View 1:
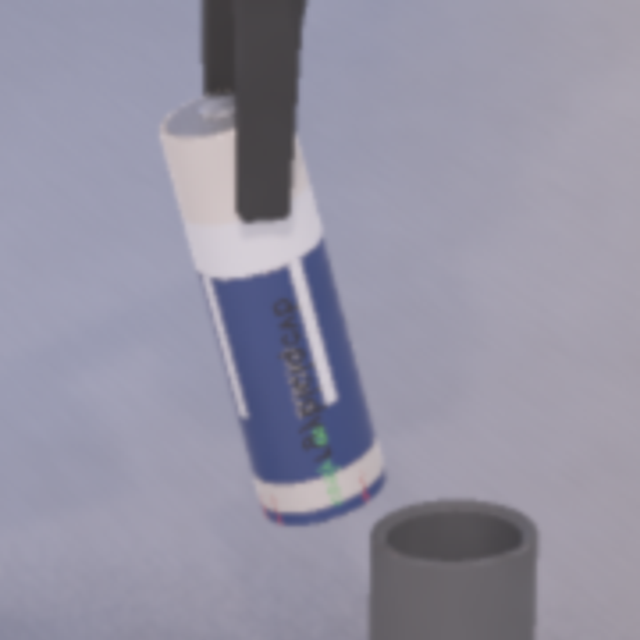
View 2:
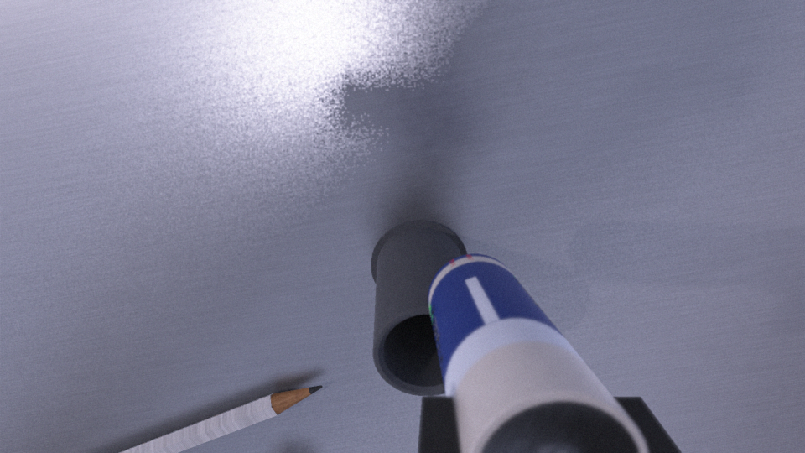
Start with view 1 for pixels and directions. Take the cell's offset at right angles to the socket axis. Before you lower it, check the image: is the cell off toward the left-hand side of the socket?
Yes
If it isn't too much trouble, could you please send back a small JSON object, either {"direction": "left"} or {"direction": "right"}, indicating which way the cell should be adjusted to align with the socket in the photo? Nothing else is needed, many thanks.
{"direction": "right"}
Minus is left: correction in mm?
21 mm
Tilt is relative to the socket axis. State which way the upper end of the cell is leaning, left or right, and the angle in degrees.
Left, 14.6 degrees
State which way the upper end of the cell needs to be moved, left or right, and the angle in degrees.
Right, 14.6 degrees
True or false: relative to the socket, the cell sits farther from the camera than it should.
True
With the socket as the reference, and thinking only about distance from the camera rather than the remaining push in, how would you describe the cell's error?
Further from the camera than the target
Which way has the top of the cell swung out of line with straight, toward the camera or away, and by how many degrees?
Toward the camera, 4.1°
